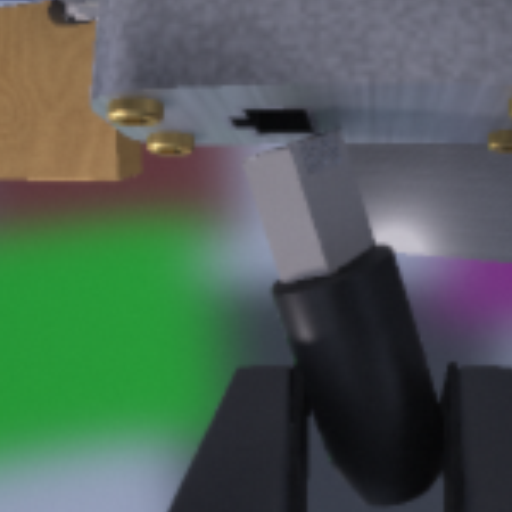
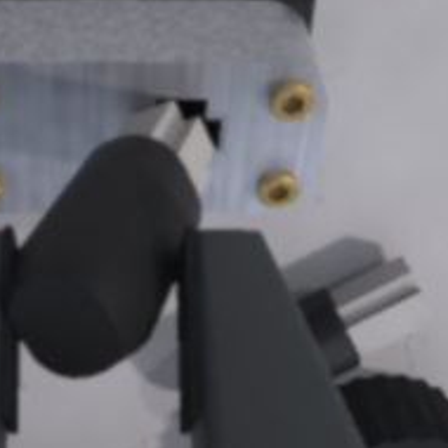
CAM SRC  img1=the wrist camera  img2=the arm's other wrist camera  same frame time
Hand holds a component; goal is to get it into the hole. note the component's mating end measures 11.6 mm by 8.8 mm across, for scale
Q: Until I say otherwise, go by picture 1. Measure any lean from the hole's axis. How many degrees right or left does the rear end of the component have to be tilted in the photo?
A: 18° left.
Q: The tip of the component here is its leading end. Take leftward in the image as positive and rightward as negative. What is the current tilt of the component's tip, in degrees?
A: 18°
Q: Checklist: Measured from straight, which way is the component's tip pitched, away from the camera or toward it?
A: The tip is pitched 14° toward the camera.
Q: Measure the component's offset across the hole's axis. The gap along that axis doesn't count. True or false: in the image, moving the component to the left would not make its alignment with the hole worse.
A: True
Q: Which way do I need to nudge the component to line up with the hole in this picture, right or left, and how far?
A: Left, 1.4 mm
